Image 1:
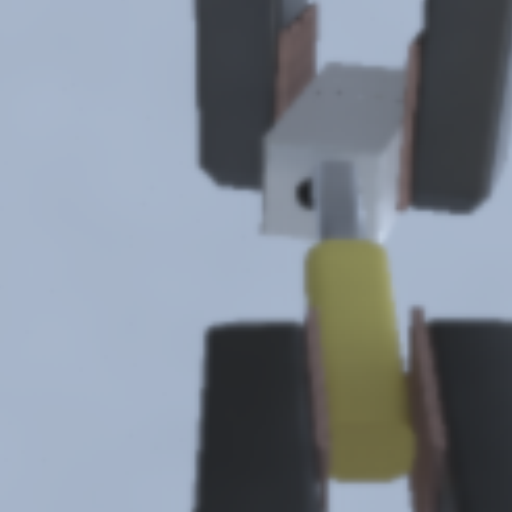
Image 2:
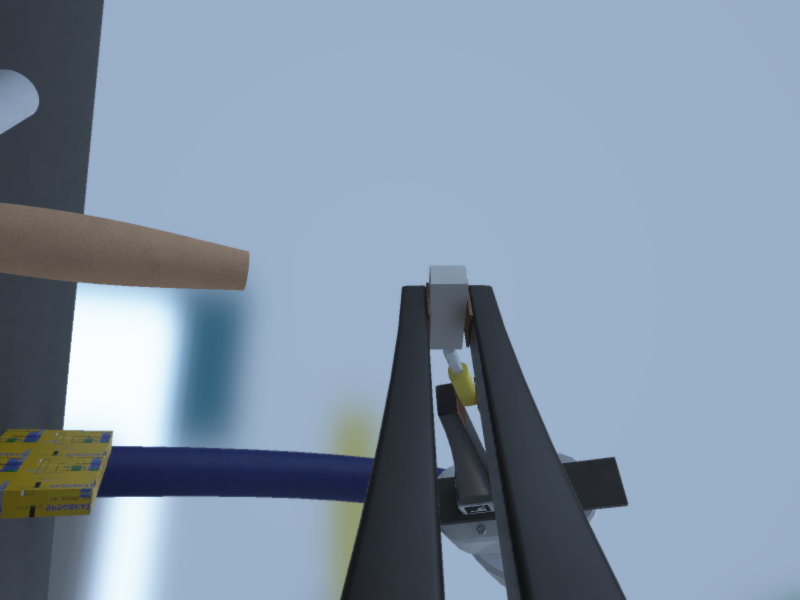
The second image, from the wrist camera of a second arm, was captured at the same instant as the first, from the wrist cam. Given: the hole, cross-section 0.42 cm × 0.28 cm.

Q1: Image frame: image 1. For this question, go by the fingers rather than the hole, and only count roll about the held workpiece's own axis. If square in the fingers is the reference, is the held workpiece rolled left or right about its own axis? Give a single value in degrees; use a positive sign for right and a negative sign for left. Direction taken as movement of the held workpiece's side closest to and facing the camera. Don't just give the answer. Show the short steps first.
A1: Across its tip, its midline runs from (310, 172) to (357, 171)
Square in the fingers, that would run from (310, 172) to (357, 171)
So it's rolled about 0°
Answer: 0
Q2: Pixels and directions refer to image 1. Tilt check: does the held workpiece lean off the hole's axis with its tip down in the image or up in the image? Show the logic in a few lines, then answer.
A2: Tip at (334, 172)
30 mm back along its center line: (362, 413)
If it were straight, that would be at (238, 310)
The difference has a component of 101.6 px down in the image
At about 13.72 px/mm, that's 101.6 / 13.72 = 7.4 mm
Its back end leans asin(7.4 / 30) = 14° that way, so its tip points up in the image
Answer: Up
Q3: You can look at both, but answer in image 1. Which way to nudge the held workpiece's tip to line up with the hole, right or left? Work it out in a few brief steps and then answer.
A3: Tip at (334, 172), hole at (320, 195)
Gap along the axis ≈ 1.4 mm
Pushed straight in, it lands at (338, 166)
Its miss has a component of 16.3 px right
Scale that way ≈ 12.47 px/mm
Offset = 16.3 / 12.47 = 1.3 mm
Answer: Left
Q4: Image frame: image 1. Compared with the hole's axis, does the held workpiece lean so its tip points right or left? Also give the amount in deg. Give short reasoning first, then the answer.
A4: Tip at (334, 172)
30 mm back along its center line: (362, 413)
If it were straight, that would be at (238, 310)
The difference has a component of 121.0 px right
At about 14.83 px/mm, that's 121.0 / 14.83 = 8.2 mm
Its back end leans asin(8.2 / 30) = 16° that way, so its tip points left
Answer: Left, 16°
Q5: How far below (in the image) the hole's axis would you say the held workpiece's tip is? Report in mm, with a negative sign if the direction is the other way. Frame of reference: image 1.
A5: -2.6
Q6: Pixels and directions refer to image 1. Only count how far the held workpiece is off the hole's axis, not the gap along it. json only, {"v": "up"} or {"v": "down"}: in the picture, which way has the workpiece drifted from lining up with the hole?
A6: {"v": "up"}
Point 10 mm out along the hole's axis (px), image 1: (292, 237)
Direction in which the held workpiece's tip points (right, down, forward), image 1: [0.00, -0.62, 0.79]
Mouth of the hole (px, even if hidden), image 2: (444, 340)
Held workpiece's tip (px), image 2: (448, 350)
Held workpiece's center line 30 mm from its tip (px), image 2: (467, 393)
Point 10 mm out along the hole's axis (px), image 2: (442, 364)
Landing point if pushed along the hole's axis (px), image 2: (449, 346)
